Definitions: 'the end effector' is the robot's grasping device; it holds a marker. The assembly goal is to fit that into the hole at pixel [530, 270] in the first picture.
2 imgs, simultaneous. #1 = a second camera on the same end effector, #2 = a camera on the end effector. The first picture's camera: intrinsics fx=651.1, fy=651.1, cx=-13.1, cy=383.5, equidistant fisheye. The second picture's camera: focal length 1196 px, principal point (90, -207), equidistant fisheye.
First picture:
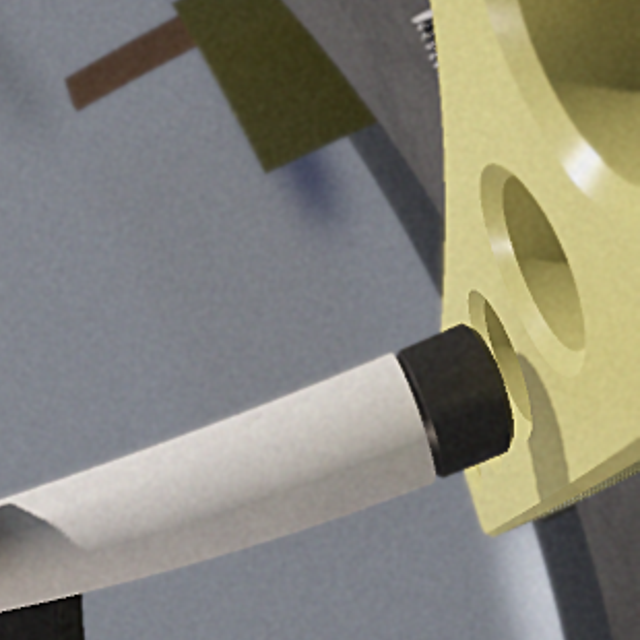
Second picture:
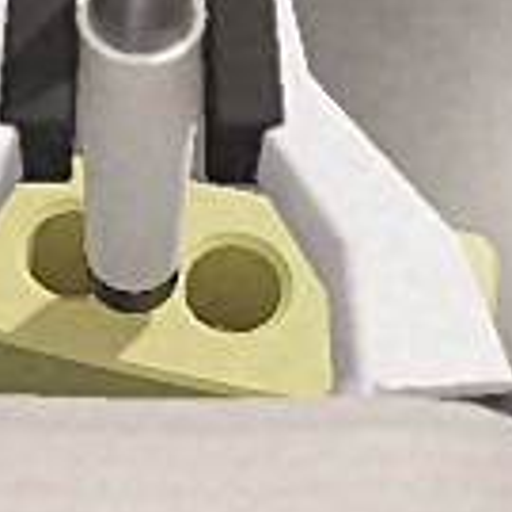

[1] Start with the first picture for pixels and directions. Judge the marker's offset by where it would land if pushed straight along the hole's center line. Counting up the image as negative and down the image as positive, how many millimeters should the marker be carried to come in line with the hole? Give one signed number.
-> -8.7 mm
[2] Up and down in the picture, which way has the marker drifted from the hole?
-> Down
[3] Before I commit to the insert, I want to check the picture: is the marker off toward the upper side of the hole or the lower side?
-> It's off toward the lower side in the picture.
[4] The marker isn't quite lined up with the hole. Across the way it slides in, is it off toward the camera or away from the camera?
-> away
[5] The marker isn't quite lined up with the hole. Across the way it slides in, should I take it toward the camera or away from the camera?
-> toward
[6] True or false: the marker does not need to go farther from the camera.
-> True
